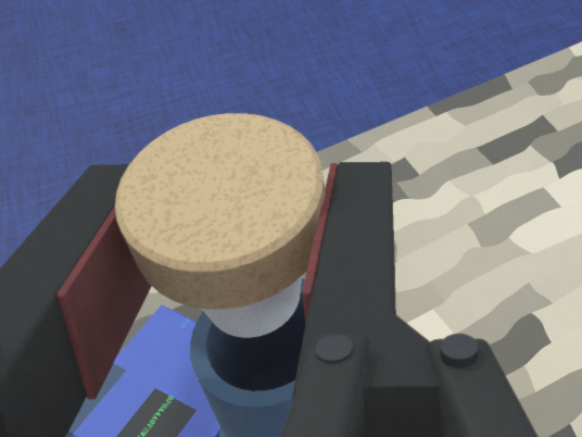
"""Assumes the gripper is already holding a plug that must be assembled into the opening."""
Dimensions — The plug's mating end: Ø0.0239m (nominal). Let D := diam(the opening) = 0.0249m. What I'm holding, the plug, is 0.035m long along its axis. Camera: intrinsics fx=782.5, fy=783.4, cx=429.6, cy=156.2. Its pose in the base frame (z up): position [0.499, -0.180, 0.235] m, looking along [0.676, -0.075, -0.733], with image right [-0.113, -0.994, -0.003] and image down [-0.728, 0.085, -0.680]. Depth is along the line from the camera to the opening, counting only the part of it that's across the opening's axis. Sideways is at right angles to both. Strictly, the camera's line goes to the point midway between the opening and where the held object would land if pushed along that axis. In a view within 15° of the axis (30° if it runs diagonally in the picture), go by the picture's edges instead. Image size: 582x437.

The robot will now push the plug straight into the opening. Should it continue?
Yes. It's lined up and straight, so push it straight in.
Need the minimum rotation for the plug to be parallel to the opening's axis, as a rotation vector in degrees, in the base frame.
[-1, 1, 0]
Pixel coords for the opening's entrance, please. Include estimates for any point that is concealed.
(266, 335)
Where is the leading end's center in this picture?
(253, 296)
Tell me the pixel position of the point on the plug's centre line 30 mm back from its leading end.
(225, 200)
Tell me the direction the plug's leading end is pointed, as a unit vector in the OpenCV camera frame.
[-0.01, 0.67, 0.75]
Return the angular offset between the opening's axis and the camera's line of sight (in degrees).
32 degrees
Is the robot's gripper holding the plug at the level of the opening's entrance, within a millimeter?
no
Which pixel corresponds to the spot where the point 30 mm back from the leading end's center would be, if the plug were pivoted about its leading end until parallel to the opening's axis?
(223, 198)
